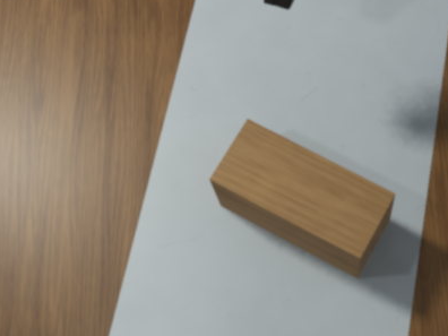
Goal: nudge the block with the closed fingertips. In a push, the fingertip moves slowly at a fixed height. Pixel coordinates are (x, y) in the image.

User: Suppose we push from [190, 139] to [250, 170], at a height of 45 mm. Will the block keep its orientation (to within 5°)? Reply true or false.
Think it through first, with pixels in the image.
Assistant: In the image, it goes mostly right.
The center of mass is at [303, 200].
The push's line passes through the center of mass.
Pushing right, through the center of mass, slides it with almost no turn.
Answer: true
